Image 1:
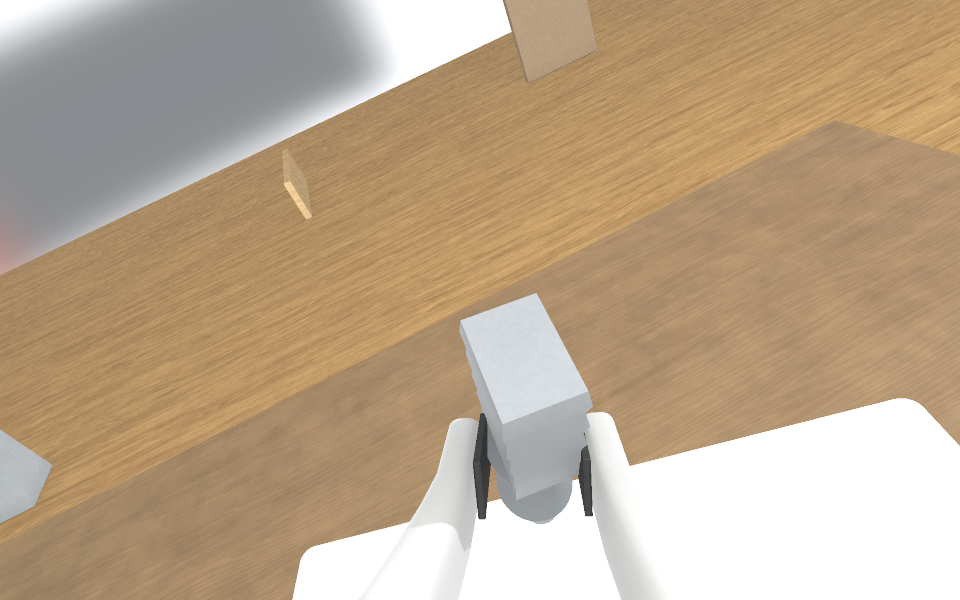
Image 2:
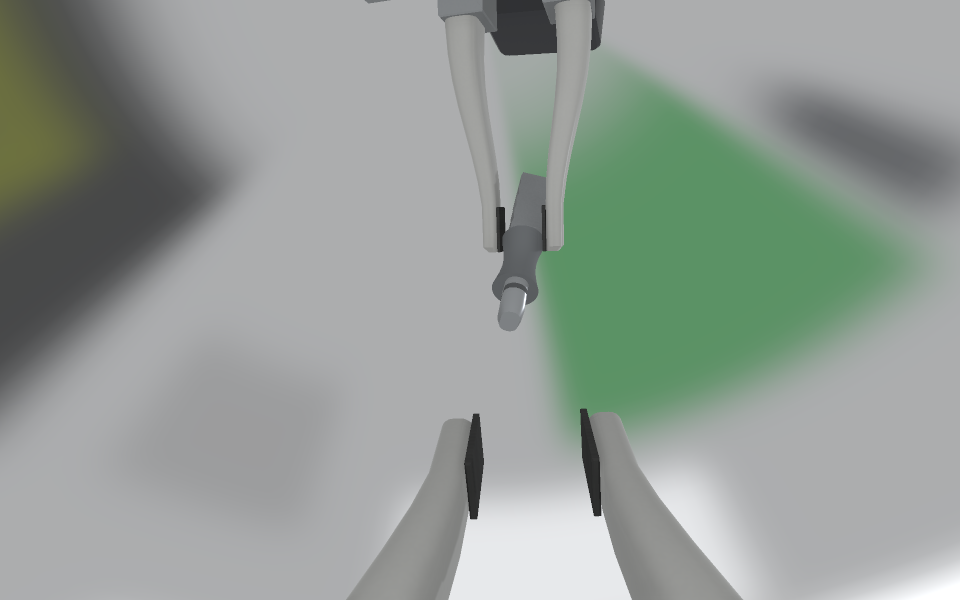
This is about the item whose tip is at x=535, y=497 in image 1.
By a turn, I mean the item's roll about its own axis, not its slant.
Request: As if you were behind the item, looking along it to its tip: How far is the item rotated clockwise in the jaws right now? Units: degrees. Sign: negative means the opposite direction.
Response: -20

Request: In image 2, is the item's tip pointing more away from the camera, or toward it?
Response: Toward

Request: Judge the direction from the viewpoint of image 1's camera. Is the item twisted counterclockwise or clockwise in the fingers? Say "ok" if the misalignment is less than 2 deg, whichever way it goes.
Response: Counterclockwise
